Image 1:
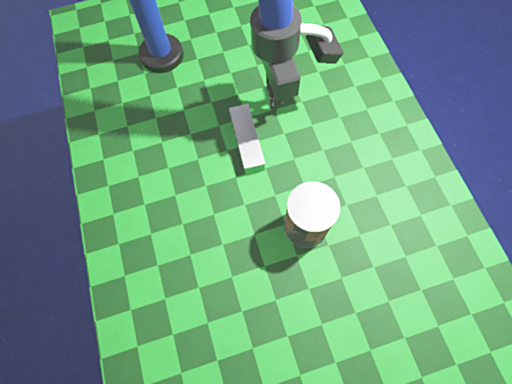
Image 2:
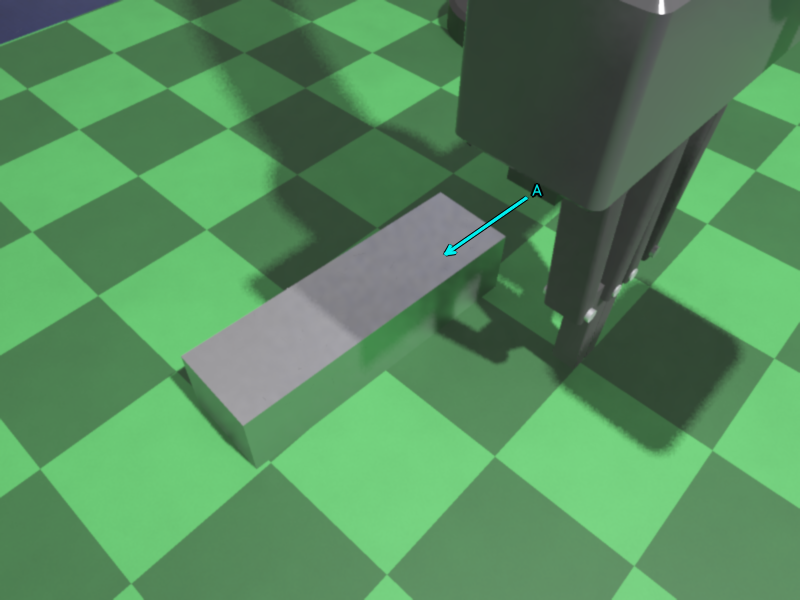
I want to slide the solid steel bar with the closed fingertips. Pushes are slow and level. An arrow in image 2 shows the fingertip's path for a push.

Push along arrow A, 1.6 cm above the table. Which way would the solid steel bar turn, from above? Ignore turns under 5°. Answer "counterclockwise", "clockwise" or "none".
none

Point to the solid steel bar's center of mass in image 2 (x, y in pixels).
[357, 316]
